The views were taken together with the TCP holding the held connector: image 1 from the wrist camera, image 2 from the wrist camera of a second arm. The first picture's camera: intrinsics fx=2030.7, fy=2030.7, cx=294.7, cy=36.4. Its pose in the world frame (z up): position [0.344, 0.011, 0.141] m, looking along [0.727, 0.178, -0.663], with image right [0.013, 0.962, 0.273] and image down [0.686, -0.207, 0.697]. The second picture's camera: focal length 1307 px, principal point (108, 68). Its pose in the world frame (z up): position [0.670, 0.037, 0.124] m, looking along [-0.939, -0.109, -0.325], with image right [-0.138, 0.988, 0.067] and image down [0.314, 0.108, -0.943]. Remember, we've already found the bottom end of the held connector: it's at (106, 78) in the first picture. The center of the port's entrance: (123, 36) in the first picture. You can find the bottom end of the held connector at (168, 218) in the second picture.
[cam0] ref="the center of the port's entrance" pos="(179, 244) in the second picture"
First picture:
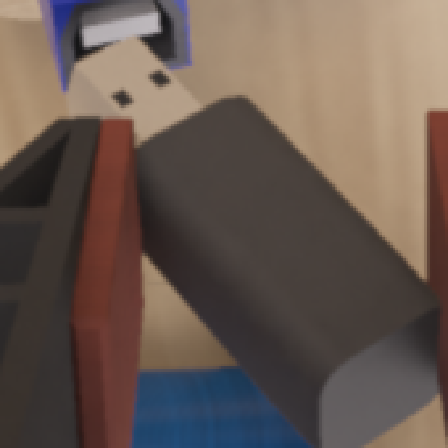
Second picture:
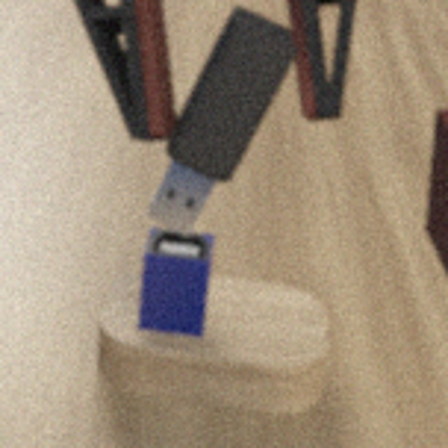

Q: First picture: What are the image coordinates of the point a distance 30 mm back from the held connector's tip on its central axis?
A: (323, 316)
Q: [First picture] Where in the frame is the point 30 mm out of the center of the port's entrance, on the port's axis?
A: (211, 318)
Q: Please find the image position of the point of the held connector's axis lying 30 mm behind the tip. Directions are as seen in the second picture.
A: (245, 67)
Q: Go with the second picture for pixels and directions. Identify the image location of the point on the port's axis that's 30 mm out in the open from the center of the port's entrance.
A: (195, 79)
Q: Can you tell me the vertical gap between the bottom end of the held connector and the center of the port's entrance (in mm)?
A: 4.5 mm
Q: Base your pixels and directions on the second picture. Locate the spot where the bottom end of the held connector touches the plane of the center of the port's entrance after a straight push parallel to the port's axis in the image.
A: (166, 241)
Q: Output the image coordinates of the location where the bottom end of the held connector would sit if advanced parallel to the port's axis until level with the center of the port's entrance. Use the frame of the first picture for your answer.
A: (95, 40)
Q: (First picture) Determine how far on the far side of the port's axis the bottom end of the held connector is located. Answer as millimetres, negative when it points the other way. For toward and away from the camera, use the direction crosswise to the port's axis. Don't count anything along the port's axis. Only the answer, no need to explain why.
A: -0.6
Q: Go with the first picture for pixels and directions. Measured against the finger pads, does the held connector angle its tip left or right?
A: Left
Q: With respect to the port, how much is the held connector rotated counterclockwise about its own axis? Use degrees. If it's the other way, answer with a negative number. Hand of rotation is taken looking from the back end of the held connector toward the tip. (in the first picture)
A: 0
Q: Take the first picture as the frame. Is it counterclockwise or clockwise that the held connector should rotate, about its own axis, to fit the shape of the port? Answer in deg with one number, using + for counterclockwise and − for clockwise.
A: 0
